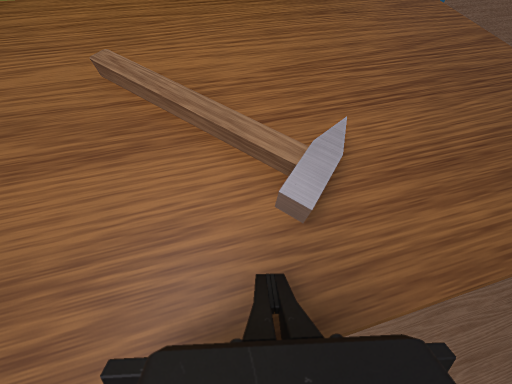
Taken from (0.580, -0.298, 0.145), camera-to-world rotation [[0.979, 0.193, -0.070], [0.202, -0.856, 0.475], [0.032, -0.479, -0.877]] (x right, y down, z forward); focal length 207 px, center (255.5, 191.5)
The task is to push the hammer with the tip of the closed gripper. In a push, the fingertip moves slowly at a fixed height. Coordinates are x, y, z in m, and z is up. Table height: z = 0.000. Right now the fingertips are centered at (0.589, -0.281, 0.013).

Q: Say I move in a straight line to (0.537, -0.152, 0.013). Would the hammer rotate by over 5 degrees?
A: Yes.

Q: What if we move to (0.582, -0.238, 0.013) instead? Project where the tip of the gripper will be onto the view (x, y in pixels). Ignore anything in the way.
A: (271, 209)
